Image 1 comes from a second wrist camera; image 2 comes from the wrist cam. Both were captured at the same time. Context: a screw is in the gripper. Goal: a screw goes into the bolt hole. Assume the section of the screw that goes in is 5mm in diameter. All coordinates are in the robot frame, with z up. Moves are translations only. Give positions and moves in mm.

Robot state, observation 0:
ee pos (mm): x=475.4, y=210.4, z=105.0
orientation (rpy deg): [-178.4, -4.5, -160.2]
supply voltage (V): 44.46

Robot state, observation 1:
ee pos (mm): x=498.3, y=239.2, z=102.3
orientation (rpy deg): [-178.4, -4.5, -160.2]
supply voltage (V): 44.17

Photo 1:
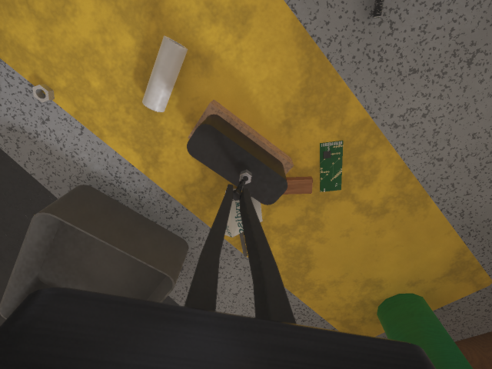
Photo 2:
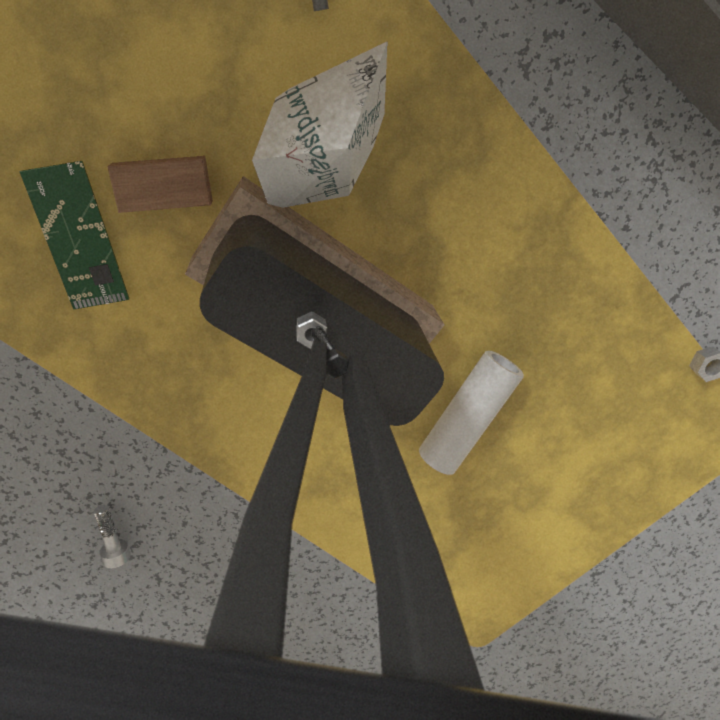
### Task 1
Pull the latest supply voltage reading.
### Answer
44.17 V

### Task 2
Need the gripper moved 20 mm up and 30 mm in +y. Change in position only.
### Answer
x=0.0, y=30.0, z=20.0
